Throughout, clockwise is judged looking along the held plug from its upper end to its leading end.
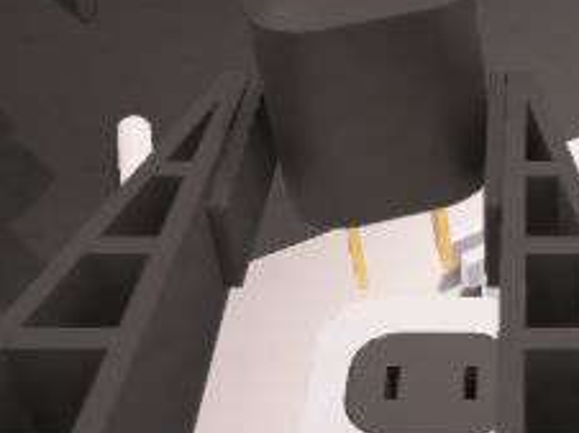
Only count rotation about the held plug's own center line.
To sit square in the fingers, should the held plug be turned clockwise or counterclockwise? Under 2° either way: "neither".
Clockwise

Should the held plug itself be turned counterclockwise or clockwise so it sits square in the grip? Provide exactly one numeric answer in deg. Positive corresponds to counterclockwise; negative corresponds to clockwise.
-16
